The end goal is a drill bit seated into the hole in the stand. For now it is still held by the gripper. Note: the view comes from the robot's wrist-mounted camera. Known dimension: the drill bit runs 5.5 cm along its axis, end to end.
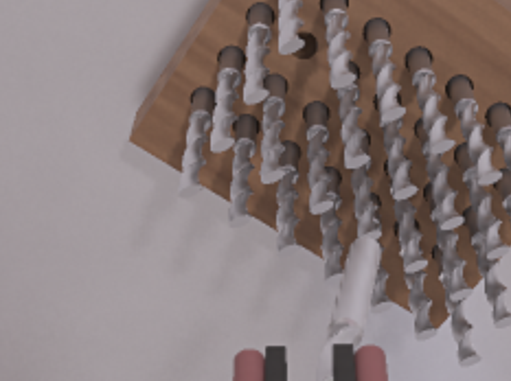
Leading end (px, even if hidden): (365, 250)
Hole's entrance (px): (303, 45)
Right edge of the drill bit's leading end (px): (378, 250)
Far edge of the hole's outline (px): (305, 59)
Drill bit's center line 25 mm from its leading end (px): (343, 336)
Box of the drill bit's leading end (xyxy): [353, 238, 378, 262]
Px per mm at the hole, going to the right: 5.4
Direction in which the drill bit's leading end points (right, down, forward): [0.17, -0.46, 0.87]
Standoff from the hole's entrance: 82.6 mm
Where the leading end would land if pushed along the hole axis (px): (340, 46)

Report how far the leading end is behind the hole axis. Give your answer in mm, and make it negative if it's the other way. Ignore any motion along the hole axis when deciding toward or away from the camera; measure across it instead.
0.8

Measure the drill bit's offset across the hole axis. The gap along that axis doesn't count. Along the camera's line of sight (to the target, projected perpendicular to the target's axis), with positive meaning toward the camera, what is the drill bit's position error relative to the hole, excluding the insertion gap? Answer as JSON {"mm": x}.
{"mm": -0.8}

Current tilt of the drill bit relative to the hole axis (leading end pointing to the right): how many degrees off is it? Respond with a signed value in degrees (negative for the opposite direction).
9

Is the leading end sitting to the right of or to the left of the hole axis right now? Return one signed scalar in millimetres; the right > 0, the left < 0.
6.9

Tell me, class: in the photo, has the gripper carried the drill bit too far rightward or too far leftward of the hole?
It has carried it too far rightward.

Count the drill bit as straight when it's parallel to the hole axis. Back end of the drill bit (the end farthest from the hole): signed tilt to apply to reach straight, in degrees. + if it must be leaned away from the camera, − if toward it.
5°

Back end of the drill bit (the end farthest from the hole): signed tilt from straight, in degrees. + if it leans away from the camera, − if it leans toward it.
-5°
